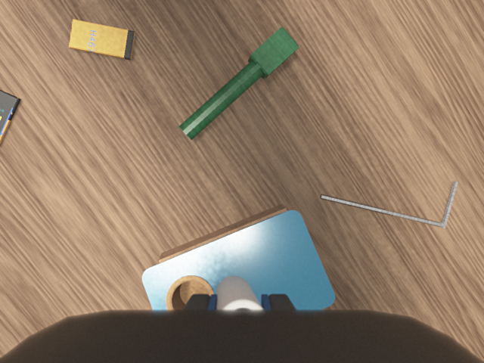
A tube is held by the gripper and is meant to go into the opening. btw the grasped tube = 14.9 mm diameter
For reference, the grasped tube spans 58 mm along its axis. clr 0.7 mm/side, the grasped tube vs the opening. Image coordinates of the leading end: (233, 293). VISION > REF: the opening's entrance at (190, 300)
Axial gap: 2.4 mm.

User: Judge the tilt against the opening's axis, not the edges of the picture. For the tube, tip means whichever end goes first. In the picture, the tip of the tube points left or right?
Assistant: left
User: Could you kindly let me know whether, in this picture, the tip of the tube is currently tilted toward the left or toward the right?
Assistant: The tip is tilted toward the left.
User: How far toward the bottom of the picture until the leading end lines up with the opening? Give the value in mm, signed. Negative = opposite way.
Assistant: +3.5
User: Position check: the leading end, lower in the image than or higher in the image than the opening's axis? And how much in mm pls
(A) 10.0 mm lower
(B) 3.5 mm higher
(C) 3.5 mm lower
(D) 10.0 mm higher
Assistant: B
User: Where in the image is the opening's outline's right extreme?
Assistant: (209, 300)
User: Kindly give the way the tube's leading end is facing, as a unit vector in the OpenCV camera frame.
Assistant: [-0.06, 0.13, 0.99]
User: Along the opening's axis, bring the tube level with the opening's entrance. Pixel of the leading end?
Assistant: (233, 292)
